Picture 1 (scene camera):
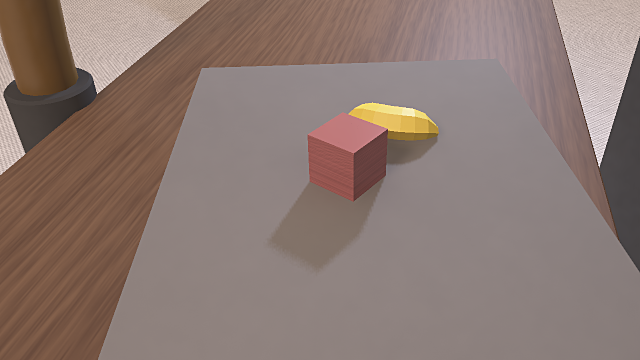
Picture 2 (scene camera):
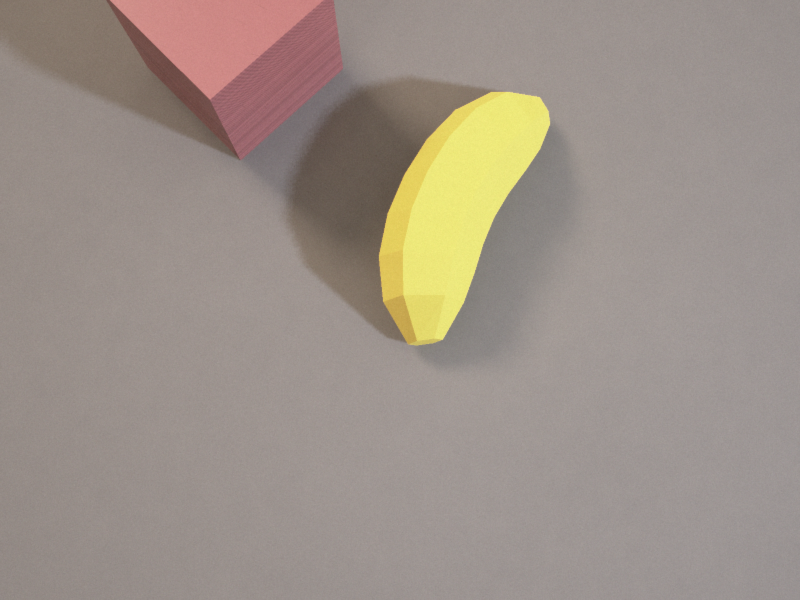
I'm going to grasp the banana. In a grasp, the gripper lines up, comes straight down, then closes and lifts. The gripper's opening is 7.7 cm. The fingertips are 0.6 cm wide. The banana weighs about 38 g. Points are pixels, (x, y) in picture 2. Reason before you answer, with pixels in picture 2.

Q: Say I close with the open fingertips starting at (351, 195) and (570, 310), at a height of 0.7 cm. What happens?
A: Way in: clear.
The fingers overlap it by 2.0 cm from their tips.
Width at the pads: 3.3 cm
Once gripped, the pads press on it about 10° from head-on.
Weight: about 38 g
Center of mass: (456, 200), 1.2 cm horizontally from the middle of where it's gripped
The pads can hold that.
Answer: It's held firmly, and lifts cleanly.
